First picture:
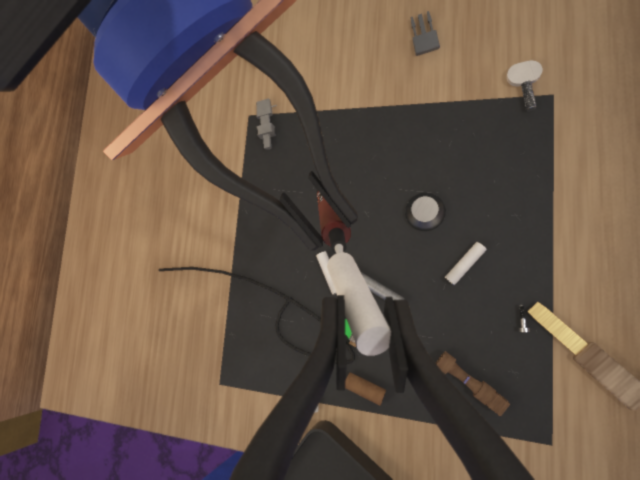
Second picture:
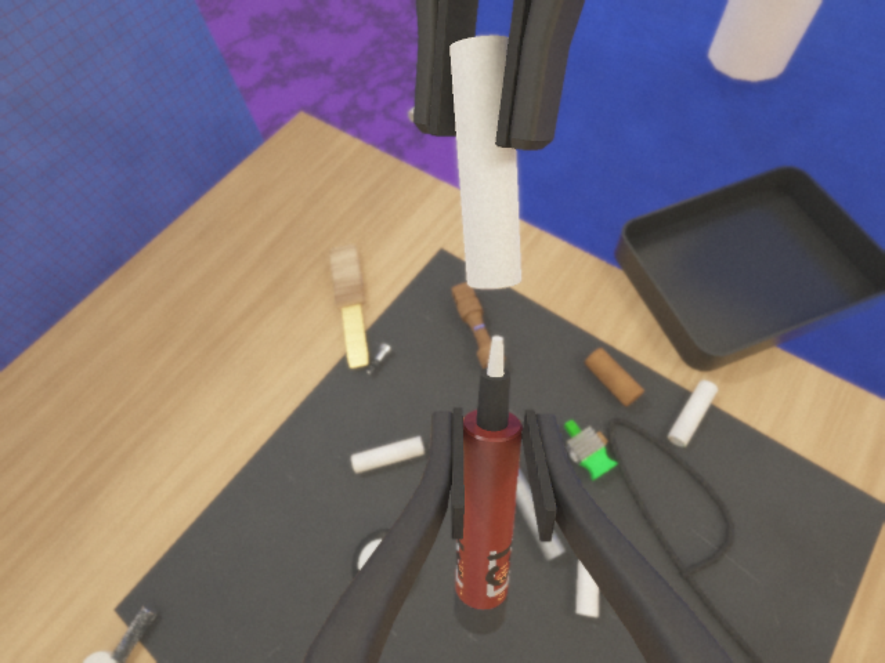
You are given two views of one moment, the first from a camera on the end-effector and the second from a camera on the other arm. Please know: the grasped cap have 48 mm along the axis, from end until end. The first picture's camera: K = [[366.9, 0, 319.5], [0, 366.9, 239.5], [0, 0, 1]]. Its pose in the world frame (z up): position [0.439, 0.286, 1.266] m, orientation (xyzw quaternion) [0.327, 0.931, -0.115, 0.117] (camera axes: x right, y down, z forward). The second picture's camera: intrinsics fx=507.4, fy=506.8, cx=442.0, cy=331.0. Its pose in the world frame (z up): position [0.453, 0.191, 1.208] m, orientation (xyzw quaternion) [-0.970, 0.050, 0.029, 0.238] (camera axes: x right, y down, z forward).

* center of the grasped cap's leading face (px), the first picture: (340, 264)
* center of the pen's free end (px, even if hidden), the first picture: (340, 257)
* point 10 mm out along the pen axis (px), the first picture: (342, 268)
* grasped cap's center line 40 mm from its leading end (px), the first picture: (367, 324)
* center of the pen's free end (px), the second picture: (497, 338)
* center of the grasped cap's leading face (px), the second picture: (494, 283)
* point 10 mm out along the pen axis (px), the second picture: (500, 300)
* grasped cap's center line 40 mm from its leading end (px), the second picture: (483, 89)
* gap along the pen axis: 16.0 mm
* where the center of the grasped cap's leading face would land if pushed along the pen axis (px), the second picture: (490, 347)
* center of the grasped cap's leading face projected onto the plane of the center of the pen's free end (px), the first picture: (337, 246)
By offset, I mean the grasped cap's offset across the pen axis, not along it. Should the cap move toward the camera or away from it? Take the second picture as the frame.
away
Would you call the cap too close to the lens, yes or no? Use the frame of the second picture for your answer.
Yes
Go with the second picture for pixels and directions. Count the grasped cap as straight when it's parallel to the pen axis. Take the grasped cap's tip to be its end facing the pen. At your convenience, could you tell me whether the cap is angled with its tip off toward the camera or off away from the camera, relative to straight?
Toward
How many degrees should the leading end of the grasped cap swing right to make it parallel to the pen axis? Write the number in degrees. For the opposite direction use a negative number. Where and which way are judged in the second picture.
-7
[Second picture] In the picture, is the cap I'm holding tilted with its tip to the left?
No
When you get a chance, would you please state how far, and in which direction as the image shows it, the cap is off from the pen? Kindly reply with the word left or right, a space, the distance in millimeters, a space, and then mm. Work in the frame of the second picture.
left 1.6 mm
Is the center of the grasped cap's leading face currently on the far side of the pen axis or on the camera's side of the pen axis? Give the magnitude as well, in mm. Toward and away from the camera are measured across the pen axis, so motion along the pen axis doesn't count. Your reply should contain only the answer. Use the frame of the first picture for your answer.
camera's side, 6.1 mm
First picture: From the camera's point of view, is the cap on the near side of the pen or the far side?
The near side.
